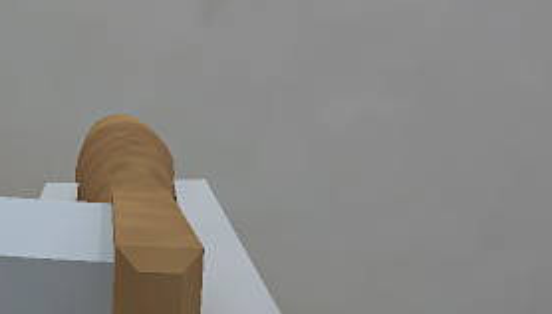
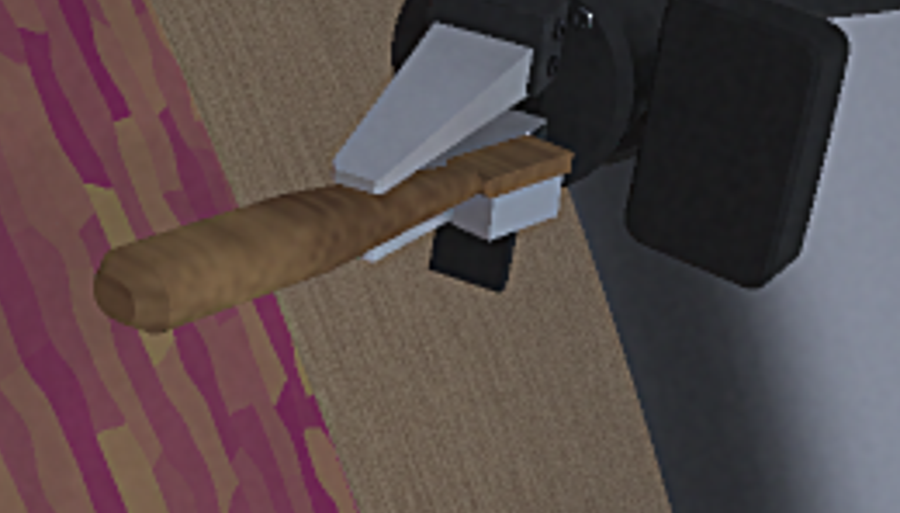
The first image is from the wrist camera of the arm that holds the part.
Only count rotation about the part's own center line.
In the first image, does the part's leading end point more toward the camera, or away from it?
away
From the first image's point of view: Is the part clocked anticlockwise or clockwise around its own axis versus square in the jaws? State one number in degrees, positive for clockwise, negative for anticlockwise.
+4.1
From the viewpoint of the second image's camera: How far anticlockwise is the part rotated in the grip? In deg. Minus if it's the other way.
+4.1
